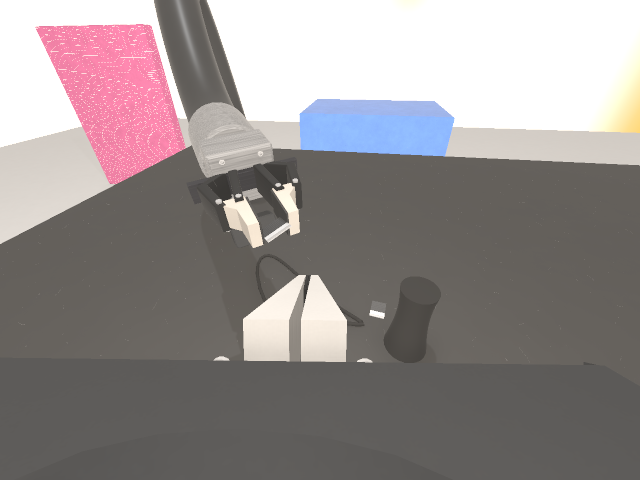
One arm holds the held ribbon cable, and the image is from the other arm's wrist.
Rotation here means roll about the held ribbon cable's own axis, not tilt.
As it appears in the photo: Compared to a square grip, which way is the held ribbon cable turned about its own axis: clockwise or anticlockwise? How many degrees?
anticlockwise, 18 deg
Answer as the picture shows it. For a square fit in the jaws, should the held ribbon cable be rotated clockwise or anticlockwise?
clockwise
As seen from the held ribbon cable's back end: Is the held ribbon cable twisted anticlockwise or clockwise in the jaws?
clockwise
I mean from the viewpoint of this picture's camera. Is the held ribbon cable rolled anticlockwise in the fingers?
yes
